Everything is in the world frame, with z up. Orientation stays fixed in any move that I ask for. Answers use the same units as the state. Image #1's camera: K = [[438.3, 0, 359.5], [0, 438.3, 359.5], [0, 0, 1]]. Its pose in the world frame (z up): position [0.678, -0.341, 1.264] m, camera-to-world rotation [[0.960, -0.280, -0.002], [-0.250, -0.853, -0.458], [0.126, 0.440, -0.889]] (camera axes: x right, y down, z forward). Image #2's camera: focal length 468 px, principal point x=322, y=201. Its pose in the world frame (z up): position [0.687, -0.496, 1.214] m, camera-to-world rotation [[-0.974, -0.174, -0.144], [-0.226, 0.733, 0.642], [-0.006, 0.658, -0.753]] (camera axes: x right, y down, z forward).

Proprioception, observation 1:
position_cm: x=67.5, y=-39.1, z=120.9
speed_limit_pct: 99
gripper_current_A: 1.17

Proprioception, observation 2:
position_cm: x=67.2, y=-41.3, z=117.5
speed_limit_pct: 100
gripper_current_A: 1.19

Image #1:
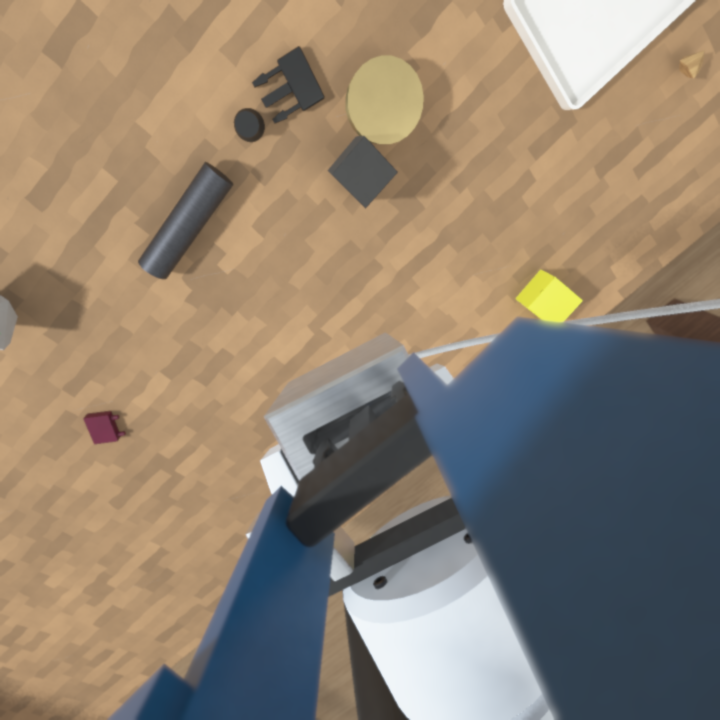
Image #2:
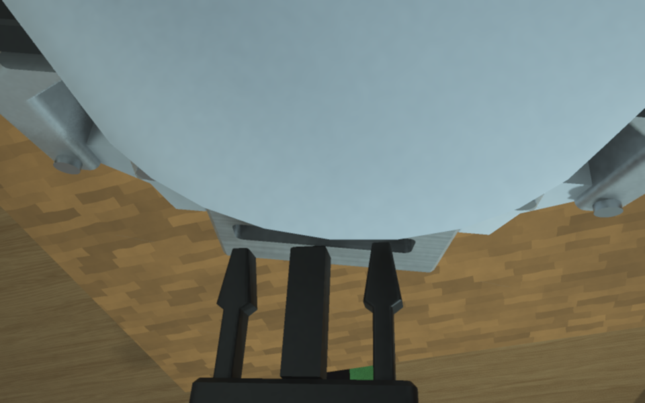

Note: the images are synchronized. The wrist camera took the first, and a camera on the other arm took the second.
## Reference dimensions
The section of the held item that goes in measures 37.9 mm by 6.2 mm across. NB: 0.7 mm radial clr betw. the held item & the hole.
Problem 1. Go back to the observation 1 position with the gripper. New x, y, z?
x=67.5, y=-39.1, z=120.9
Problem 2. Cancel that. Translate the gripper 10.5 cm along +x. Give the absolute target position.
x=77.7, y=-41.3, z=117.5
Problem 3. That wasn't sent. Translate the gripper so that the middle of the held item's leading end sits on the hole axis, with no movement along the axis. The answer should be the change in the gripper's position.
x=-0.2, y=0.0, z=0.0
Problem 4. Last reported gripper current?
1.19 A
